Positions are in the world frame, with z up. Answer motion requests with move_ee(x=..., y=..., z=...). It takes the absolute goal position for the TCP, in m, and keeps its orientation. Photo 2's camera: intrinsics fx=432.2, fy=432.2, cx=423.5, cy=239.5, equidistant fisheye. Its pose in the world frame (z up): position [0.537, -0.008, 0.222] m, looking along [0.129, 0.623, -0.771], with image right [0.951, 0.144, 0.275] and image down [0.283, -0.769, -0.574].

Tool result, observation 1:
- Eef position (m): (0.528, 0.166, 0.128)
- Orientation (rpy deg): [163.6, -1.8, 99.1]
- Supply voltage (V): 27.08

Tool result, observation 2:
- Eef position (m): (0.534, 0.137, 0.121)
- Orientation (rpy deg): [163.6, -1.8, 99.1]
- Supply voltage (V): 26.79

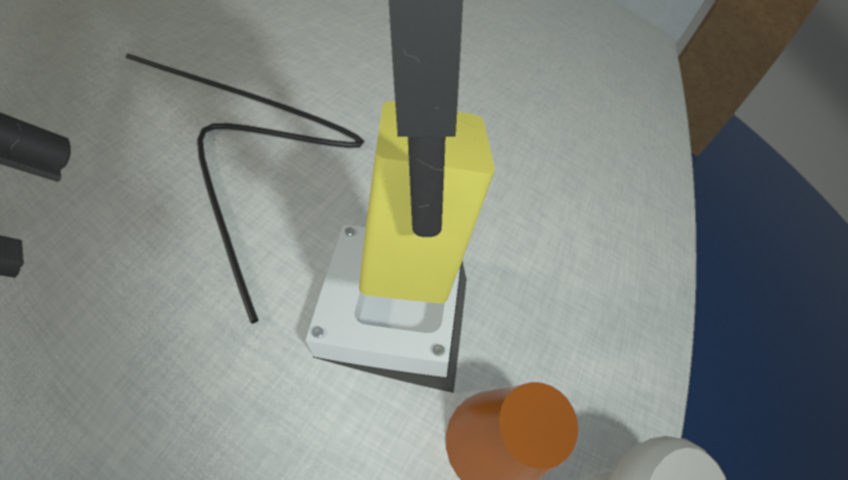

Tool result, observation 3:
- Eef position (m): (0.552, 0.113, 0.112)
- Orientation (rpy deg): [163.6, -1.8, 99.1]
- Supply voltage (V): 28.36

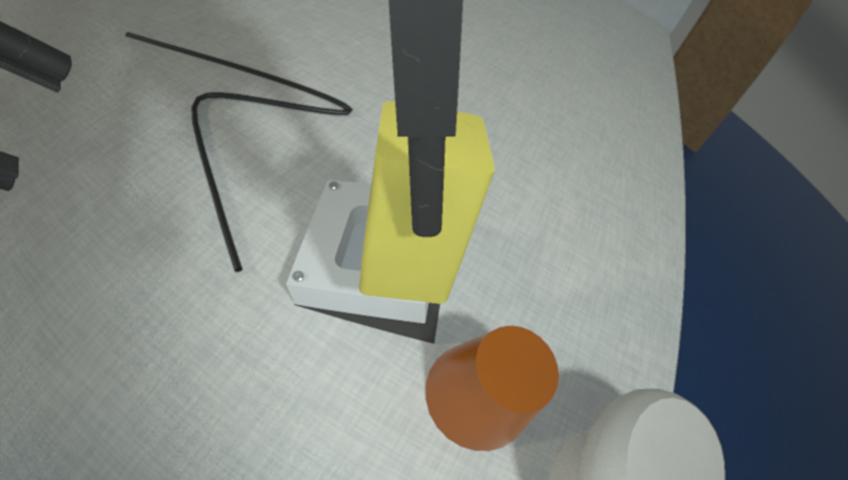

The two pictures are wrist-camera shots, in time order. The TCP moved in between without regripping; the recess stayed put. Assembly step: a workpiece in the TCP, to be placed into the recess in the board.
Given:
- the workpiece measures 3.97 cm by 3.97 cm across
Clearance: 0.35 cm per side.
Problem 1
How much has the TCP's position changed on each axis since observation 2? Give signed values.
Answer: (0.018, -0.024, -0.009)
